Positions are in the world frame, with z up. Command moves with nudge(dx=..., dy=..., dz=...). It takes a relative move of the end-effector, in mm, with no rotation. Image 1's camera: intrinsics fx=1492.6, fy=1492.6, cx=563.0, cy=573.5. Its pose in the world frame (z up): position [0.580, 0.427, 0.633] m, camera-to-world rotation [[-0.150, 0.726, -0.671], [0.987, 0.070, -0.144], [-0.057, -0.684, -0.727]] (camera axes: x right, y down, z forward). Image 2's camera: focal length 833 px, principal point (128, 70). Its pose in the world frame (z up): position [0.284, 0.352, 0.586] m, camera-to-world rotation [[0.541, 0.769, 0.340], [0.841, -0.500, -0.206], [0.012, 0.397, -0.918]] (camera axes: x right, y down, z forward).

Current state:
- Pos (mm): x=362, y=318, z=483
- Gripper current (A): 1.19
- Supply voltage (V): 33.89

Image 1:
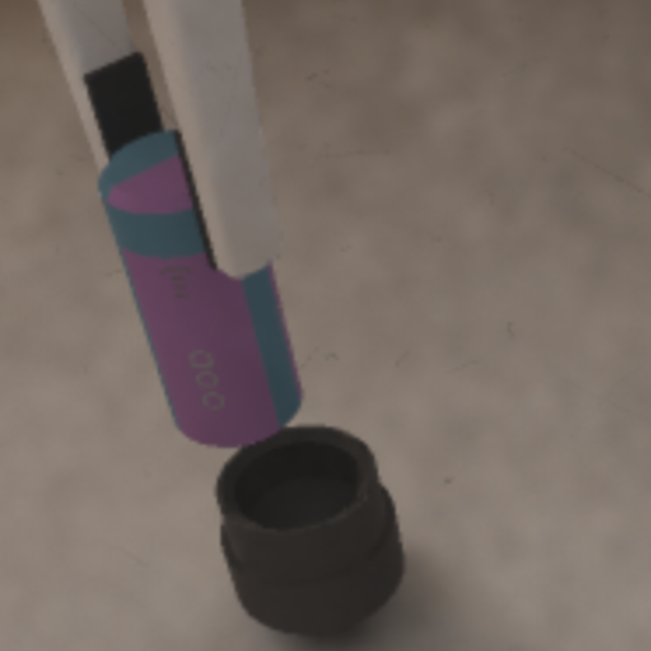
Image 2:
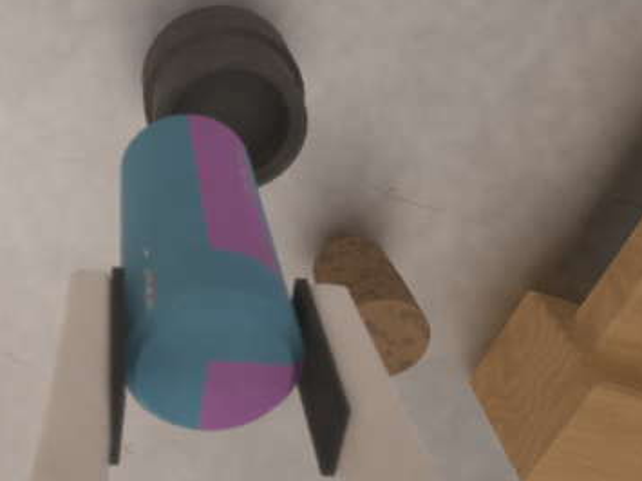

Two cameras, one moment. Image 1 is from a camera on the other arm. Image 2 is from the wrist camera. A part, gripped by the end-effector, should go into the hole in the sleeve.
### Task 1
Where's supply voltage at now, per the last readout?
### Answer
33.89 V

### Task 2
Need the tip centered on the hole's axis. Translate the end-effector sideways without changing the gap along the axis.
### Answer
nudge(dx=4, dy=10, dz=0)

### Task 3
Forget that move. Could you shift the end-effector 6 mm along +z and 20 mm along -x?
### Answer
nudge(dx=-20, dy=0, dz=6)
